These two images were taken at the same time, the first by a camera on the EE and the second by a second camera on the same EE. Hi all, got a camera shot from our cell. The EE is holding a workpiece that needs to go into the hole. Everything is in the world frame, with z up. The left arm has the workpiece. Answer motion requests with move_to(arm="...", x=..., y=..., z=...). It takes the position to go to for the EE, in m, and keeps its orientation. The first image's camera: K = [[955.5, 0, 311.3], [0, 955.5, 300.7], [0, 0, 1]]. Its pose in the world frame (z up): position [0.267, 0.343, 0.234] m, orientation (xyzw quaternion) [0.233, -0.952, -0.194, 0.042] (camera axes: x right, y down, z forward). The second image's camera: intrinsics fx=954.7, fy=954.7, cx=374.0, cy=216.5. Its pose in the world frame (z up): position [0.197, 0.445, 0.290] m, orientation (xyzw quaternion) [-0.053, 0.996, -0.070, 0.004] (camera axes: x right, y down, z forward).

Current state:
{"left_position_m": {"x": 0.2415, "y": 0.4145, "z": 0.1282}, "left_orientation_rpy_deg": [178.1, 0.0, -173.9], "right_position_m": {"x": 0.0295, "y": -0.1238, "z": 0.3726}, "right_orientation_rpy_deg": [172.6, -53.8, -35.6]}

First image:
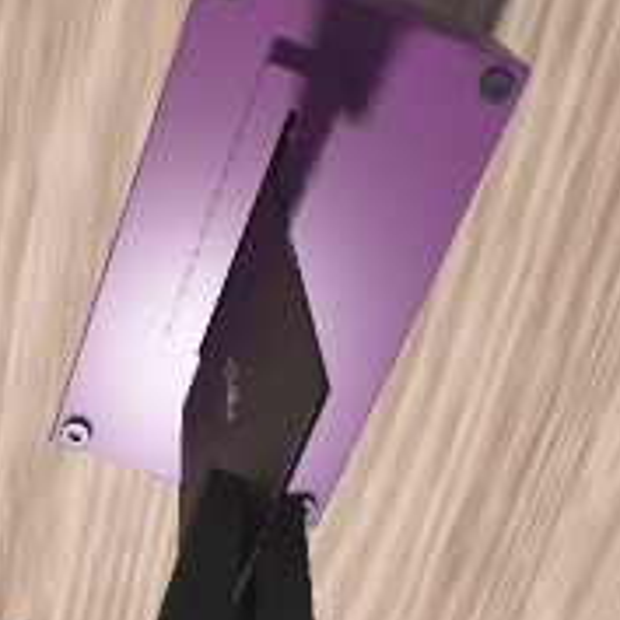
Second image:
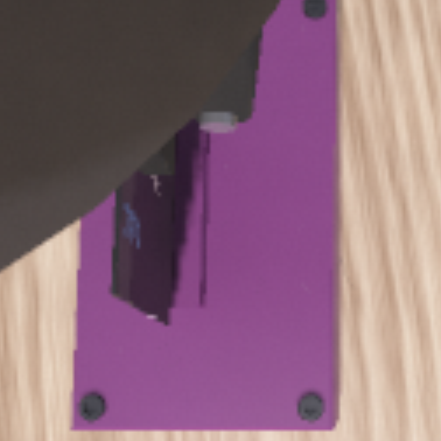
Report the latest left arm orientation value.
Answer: [178.1, 0.0, -173.9]
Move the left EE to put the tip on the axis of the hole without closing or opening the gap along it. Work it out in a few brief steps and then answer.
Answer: Now at {"x": 0.2415, "y": 0.4145, "z": 0.1282}
Move by {"x": 0.0017, "y": -0.0118, "z": 0.0000}
x: 0.2415 + 0.0017 = 0.2432
y: 0.4145 - 0.0118 = 0.4027
z: 0.1282 + 0.0000 = 0.1282
=> move_to(arm="left", x=0.2432, y=0.4027, z=0.1282)
